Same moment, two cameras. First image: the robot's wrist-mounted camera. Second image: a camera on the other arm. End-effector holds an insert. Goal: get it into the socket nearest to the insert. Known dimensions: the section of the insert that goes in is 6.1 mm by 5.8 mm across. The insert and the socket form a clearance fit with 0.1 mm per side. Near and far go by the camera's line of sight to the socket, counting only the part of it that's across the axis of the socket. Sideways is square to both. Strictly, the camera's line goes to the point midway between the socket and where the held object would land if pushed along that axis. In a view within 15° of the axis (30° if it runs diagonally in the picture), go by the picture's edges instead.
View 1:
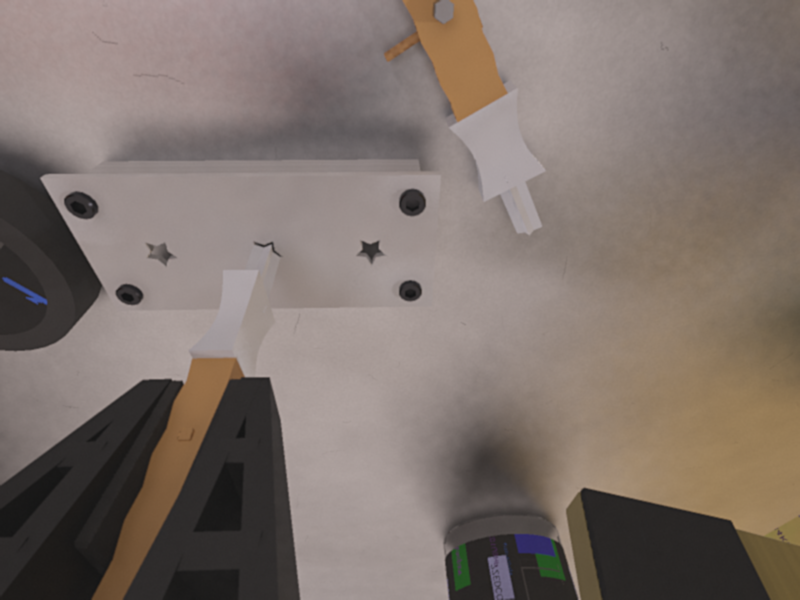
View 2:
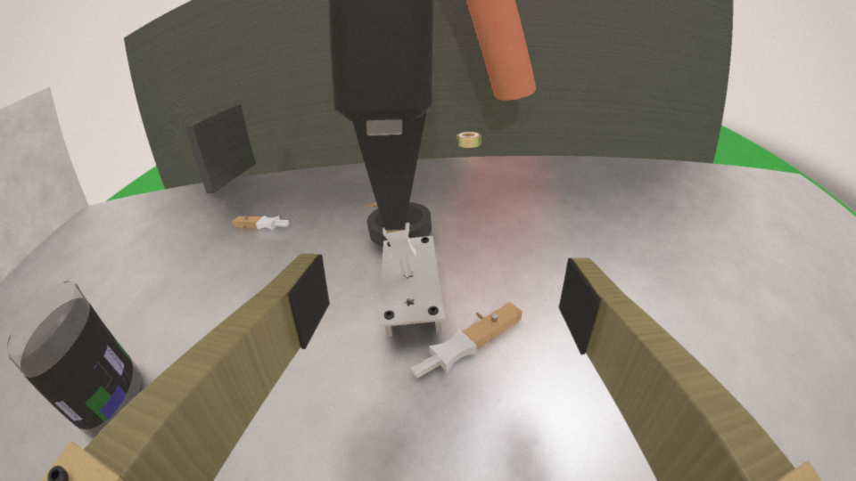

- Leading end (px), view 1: [265, 253]
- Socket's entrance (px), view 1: [266, 252]
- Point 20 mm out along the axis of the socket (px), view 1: [240, 312]
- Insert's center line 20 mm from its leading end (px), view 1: [243, 321]
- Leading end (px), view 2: [408, 274]
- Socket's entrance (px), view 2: [408, 274]
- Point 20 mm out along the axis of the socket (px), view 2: [404, 247]
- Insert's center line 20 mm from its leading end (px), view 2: [401, 246]
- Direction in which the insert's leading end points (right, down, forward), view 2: [0.17, 0.82, 0.55]
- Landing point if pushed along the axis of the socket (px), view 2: [408, 274]
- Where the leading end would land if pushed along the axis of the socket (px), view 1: [266, 252]
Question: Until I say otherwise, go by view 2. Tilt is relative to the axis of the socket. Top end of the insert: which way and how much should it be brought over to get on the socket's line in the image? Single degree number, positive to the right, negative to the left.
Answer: 5°
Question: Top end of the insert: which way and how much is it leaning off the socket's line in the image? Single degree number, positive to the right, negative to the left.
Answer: -5°
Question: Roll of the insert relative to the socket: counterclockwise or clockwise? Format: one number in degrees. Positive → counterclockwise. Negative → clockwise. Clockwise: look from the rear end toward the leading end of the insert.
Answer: 0
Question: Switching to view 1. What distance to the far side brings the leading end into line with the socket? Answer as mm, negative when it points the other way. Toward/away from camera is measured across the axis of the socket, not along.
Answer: 0.1
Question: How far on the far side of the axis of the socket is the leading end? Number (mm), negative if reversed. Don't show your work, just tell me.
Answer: -0.1
